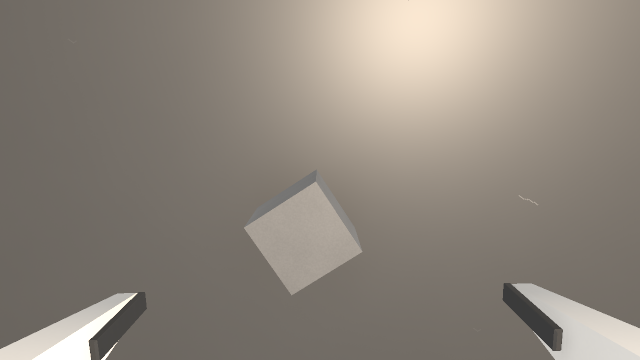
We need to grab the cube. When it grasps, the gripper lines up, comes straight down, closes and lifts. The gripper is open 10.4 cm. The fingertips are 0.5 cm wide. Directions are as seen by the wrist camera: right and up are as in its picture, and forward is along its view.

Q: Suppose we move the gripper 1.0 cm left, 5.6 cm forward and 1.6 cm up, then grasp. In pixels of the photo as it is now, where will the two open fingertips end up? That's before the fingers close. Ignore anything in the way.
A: (182, 223) and (419, 217)

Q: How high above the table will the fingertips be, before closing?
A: 2.1 cm

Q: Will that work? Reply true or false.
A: true

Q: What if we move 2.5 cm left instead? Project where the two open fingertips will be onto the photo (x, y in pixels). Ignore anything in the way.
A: (61, 299) and (416, 291)

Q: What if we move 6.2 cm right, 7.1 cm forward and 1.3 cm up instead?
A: (343, 226) and (561, 221)
